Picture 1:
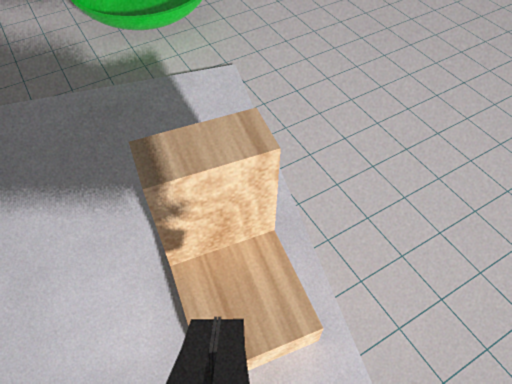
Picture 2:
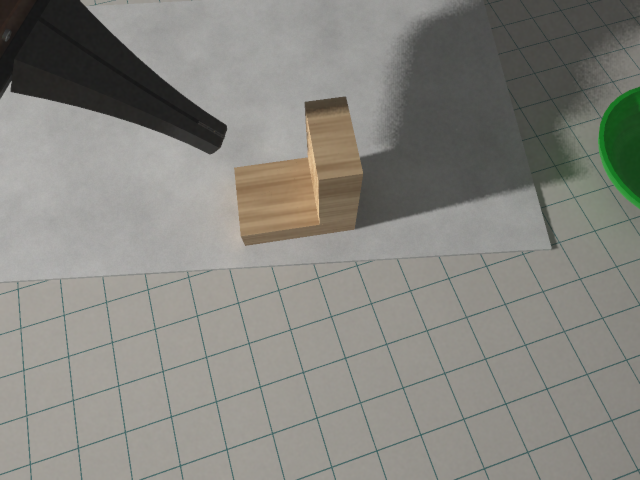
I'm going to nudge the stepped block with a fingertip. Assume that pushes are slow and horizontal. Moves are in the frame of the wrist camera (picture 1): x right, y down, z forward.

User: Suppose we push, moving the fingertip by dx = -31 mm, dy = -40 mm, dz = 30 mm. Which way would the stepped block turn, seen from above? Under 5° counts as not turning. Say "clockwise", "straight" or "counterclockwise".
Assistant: clockwise

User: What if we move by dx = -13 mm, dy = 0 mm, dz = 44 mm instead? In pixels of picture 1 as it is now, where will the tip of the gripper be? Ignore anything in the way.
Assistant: (196, 295)

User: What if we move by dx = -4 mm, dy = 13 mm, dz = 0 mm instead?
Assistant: (205, 380)
